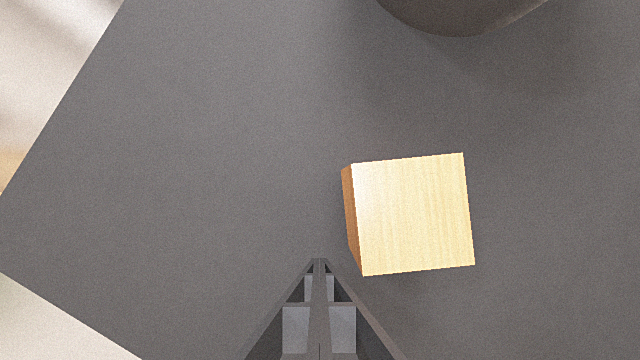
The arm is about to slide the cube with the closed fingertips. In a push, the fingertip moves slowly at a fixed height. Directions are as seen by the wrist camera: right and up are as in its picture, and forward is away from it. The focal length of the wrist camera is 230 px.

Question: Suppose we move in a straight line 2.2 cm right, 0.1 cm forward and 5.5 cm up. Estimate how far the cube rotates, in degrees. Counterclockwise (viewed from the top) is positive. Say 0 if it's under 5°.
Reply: -20

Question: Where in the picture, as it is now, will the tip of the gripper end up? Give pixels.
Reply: (357, 169)

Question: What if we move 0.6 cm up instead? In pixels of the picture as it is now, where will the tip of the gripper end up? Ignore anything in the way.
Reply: (319, 255)
